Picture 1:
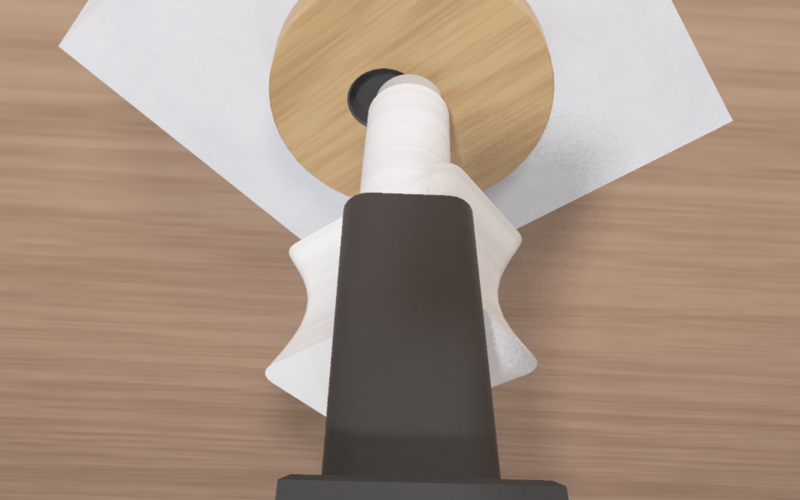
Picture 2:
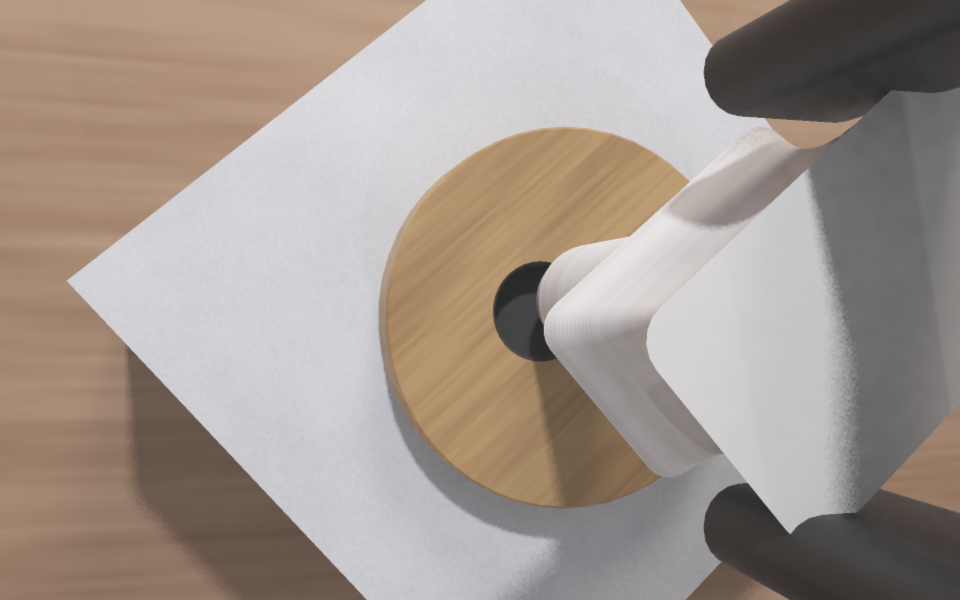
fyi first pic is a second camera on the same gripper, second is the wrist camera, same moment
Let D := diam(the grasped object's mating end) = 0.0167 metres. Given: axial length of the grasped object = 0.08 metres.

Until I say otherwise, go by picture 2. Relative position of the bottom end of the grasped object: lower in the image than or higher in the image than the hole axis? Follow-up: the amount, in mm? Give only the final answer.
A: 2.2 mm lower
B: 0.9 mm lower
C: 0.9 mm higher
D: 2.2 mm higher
D
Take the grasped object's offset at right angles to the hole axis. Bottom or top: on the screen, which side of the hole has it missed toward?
top
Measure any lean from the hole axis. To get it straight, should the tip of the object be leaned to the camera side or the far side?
Lean it 2° to the camera side.
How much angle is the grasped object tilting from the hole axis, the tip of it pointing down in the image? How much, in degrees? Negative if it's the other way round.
0
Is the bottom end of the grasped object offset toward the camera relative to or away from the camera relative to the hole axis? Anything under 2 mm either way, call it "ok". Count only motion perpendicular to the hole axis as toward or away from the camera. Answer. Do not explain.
away
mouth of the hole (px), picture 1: (384, 100)
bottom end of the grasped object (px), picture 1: (409, 101)
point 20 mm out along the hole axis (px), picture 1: (382, 149)
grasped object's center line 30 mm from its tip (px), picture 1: (406, 180)
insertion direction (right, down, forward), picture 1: [0.00, -0.73, 0.69]
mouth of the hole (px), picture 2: (541, 311)
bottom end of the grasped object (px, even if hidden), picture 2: (577, 300)
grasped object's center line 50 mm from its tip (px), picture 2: (713, 299)
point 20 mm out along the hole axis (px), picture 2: (581, 313)
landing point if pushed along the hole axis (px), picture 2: (571, 300)
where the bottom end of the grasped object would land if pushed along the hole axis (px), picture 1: (409, 95)
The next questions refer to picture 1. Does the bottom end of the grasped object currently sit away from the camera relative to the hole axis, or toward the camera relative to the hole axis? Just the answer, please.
toward
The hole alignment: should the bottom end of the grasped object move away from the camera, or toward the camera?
away
